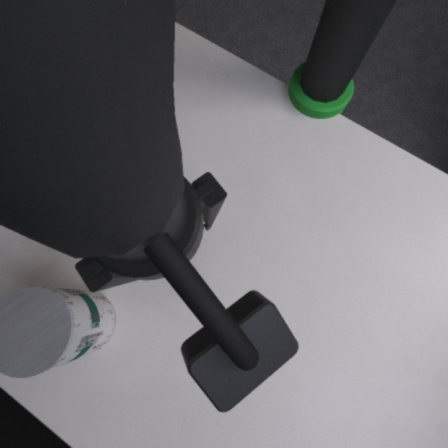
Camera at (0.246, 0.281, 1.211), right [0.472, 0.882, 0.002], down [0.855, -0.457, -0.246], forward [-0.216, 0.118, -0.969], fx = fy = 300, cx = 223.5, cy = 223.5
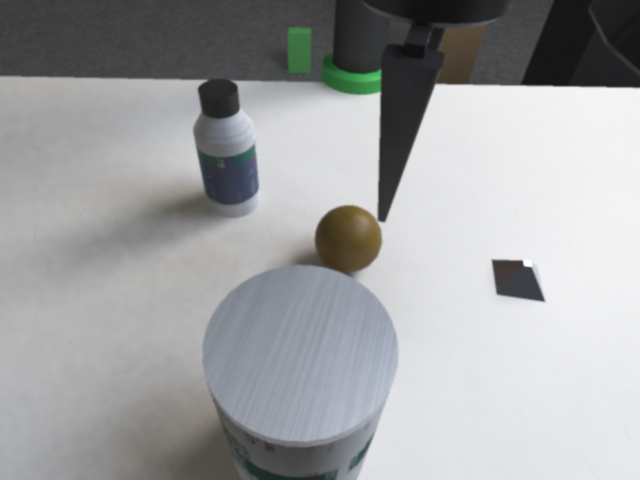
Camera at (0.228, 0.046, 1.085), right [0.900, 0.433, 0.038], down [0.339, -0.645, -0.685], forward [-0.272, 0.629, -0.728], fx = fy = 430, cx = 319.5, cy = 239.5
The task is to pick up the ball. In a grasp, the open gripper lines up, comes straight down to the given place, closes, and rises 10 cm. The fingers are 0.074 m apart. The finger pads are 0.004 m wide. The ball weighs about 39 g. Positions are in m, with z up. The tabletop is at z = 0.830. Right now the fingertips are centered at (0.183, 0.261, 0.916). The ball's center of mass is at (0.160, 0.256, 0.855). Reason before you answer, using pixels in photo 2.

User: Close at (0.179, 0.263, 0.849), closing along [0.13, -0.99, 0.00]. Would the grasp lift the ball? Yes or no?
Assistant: Open fingertips: (363, 283) and (386, 214)
Their height above the table: 0.019 m
Way in: clear.
The fingers overlap it by 0.022 m from their tips.
They meet a corner or a slope.
That's too steep for friction to hold.
Answer: No
